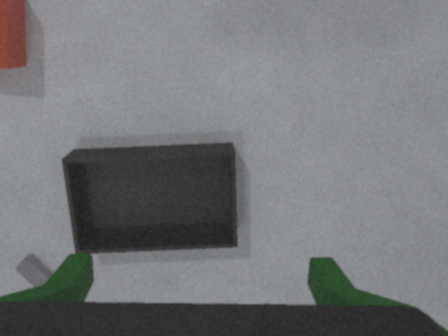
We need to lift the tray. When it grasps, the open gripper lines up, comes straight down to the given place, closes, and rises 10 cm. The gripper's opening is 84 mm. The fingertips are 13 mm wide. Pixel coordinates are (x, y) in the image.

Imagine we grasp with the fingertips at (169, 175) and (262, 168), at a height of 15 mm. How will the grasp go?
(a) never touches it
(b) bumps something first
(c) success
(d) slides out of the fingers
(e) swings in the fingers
c
